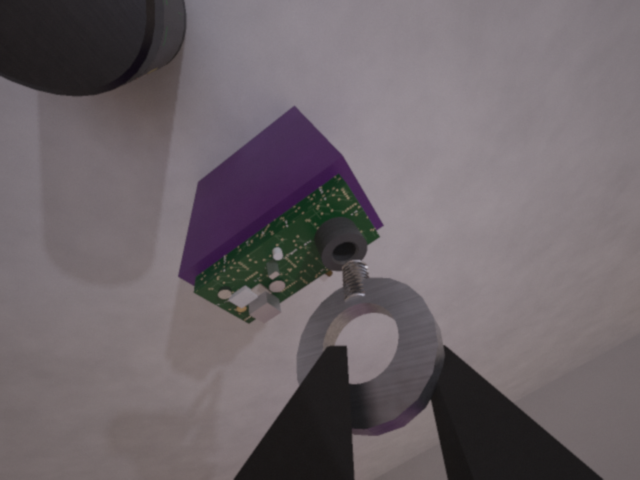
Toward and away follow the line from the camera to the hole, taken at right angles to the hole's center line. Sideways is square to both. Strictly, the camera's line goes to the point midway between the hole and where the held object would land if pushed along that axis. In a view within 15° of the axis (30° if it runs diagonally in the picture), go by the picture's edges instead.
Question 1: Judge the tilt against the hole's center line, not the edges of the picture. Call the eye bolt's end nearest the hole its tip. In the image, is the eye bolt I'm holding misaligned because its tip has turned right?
Yes

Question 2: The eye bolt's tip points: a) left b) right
b

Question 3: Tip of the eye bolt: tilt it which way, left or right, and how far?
16° to the left

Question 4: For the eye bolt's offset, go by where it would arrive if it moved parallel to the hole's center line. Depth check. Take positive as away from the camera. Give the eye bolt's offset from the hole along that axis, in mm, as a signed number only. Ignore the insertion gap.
-1.6

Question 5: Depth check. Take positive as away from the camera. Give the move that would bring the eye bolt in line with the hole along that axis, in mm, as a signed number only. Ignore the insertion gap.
+1.6

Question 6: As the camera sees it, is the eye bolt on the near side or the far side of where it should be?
the near side
